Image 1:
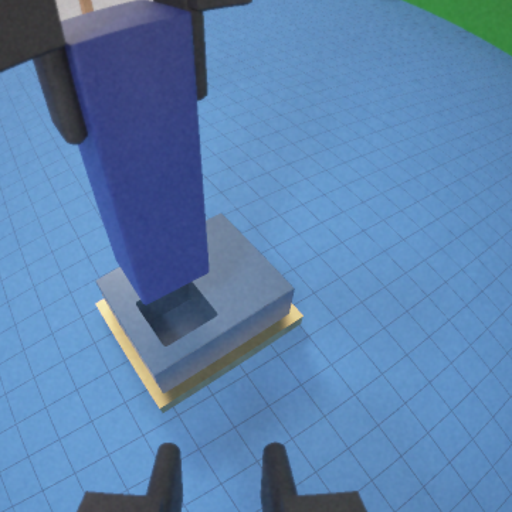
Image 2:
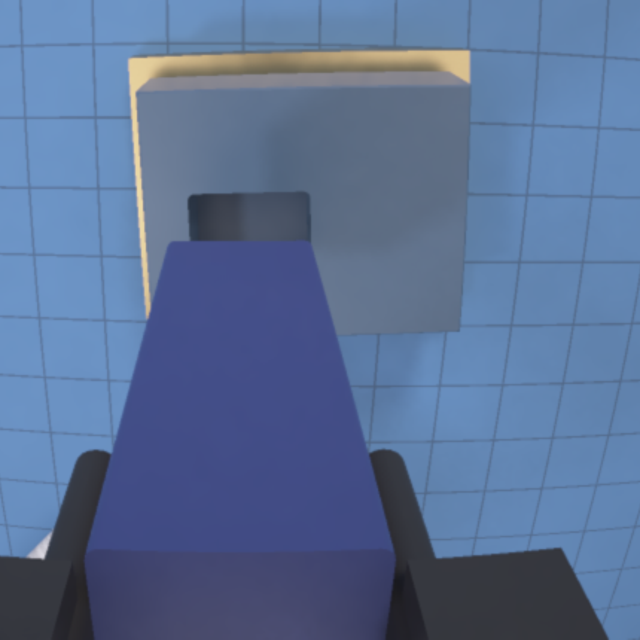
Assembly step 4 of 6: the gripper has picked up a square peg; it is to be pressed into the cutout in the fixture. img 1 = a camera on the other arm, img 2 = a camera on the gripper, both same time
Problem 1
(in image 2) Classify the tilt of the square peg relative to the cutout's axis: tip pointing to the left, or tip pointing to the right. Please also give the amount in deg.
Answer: left, 2 degrees
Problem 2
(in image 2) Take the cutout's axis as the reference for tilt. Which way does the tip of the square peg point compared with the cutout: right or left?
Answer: Left
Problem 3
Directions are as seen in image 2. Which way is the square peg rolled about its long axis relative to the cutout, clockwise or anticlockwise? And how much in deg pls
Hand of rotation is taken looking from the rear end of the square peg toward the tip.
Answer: clockwise, 2 degrees
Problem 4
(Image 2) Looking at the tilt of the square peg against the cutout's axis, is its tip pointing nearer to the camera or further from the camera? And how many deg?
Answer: further, 2 degrees
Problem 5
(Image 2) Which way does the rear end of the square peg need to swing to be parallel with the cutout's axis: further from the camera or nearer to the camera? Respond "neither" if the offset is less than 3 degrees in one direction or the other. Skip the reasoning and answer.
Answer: neither
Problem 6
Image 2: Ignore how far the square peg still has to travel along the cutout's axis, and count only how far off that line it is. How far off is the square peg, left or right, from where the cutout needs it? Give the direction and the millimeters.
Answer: 1 mm left
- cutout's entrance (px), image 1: (175, 308)
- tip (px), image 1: (160, 264)
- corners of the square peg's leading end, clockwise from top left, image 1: (114, 257), (175, 228), (210, 271), (144, 306)
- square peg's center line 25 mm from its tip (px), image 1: (151, 223)
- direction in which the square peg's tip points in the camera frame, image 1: [0.03, 0.51, 0.86]
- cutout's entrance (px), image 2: (250, 251)
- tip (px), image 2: (239, 308)
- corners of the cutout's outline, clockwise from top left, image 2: (187, 194), (310, 191), (311, 305), (193, 307)
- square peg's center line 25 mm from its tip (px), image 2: (239, 356)
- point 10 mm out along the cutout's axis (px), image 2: (249, 264)
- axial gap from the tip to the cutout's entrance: 39 mm
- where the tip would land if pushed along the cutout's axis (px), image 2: (244, 250)
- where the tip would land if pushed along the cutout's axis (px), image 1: (173, 309)
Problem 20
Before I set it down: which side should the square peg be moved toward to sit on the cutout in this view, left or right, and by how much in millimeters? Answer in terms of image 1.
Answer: Right, 1 millimeter
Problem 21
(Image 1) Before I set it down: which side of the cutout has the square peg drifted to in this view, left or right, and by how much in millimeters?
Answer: Left, 1 millimeter
